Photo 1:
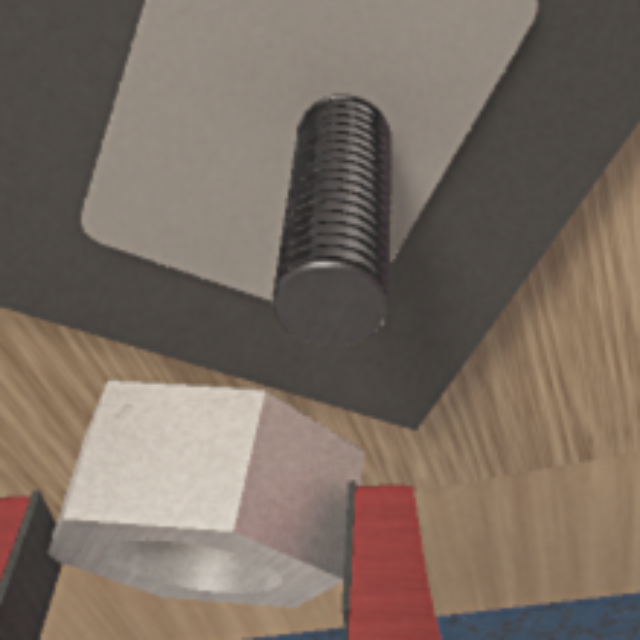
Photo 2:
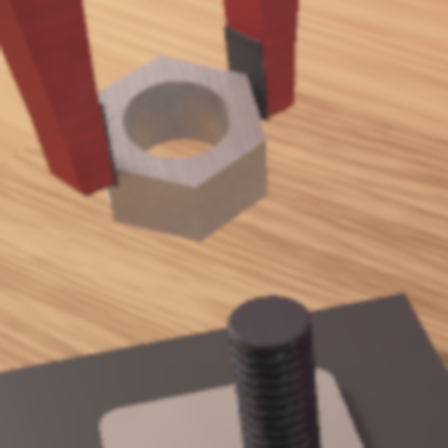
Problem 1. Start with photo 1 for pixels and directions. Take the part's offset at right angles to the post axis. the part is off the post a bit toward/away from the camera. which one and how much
toward, 6 mm
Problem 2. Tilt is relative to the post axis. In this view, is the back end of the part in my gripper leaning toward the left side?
Yes
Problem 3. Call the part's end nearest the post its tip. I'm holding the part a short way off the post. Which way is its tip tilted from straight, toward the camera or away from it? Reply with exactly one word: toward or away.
toward
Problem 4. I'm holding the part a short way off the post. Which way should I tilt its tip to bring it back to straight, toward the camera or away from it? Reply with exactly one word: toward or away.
away
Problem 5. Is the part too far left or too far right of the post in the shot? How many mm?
Left, 10 mm
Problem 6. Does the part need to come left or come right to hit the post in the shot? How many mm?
Right, 10 mm
